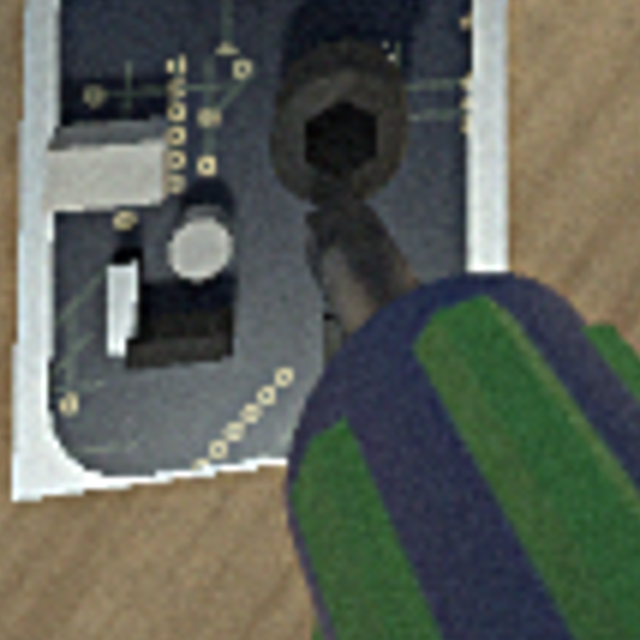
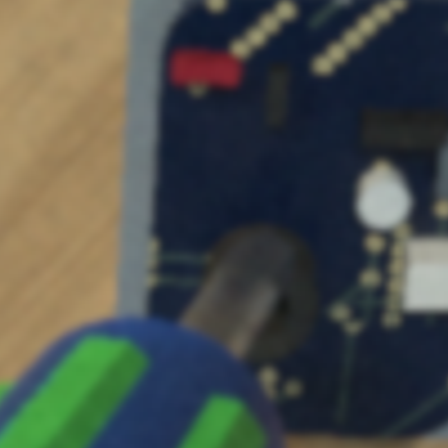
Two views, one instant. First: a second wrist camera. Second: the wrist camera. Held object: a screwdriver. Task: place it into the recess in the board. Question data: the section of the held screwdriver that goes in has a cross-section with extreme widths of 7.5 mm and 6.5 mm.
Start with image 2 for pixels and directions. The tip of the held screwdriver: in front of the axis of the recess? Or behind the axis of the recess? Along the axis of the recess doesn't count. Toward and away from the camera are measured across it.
In front
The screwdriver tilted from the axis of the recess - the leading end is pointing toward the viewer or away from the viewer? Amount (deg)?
Away, 0.9 degrees
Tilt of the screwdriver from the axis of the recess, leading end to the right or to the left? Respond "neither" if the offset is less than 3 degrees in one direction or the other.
Right
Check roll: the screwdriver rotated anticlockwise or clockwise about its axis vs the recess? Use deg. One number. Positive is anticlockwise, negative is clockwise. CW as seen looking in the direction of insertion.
0.5
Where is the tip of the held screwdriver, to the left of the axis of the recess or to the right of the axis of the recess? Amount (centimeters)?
0.0 cm
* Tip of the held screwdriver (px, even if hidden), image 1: (336, 227)
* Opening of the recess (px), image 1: (340, 139)
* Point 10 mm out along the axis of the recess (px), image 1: (339, 176)
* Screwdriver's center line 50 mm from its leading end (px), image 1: (491, 511)
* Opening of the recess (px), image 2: (257, 313)
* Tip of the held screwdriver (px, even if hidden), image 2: (264, 257)
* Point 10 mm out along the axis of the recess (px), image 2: (254, 355)
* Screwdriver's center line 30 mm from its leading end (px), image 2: (185, 382)
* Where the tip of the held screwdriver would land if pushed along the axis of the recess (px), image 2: (265, 251)
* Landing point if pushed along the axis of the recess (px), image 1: (337, 221)
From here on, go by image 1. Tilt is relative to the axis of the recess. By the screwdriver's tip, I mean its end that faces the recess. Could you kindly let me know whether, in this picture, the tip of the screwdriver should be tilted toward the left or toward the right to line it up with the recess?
The tip should be tilted toward the right.
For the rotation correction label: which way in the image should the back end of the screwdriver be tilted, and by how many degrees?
Left, 12.6°
